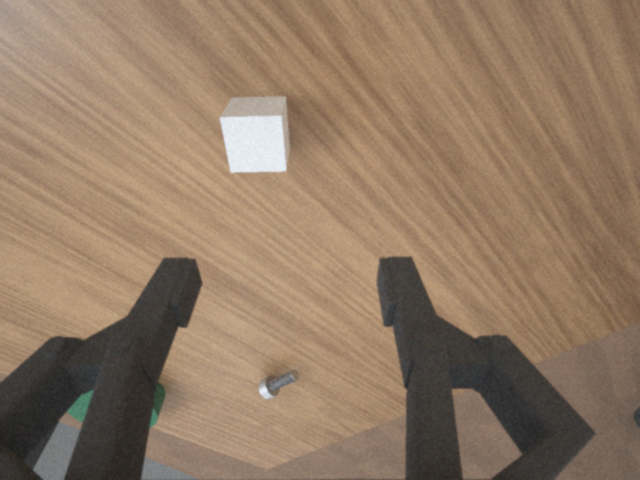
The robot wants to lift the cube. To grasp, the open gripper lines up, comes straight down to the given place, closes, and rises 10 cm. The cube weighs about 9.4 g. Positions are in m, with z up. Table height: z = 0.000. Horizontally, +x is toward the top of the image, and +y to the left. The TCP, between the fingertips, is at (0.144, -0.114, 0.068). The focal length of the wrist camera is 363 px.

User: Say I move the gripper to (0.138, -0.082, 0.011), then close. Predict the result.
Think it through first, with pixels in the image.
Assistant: Open fingertips: (164, 190) and (287, 190)
Their height above the table: 0.011 m
Way in: clear.
Between the pads: nothing. They close 0.010 m to the side of it.
Answer: The fingers miss it, and close on air.
